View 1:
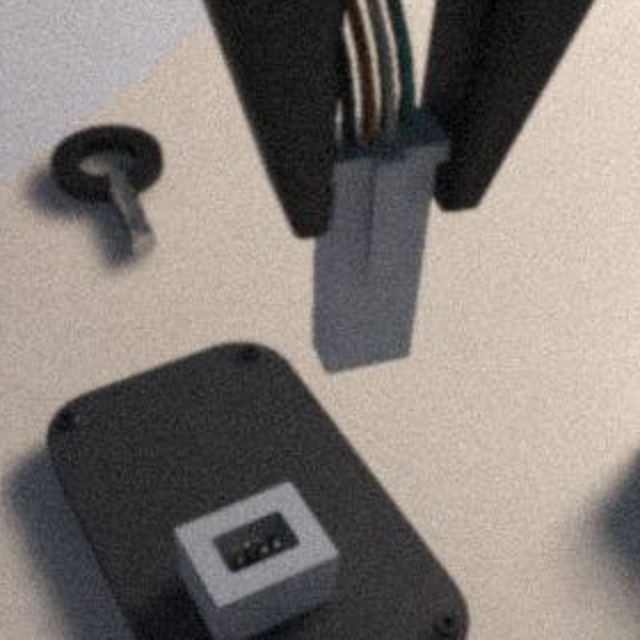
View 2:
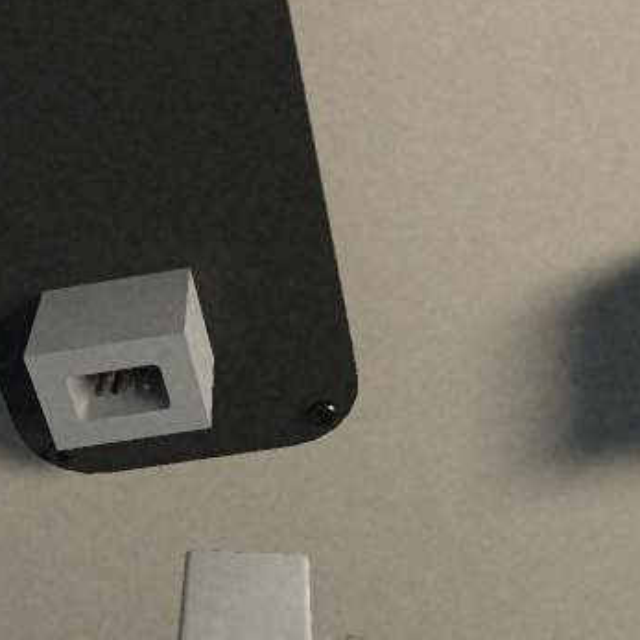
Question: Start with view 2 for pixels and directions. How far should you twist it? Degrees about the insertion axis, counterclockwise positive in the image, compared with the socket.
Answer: +12.4

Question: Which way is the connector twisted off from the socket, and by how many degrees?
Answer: Clockwise, 12.4°

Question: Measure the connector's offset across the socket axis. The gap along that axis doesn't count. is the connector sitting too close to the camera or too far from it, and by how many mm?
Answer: too close to the camera, 6.6 mm

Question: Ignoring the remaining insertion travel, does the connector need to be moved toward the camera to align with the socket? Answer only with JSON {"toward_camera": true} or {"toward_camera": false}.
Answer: {"toward_camera": false}

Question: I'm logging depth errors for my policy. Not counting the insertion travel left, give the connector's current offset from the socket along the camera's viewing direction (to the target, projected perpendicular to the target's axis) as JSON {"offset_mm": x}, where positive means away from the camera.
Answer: {"offset_mm": -6.6}

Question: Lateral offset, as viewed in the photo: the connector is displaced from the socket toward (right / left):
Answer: Right

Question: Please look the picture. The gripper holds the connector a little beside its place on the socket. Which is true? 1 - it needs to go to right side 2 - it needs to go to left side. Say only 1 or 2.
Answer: 2
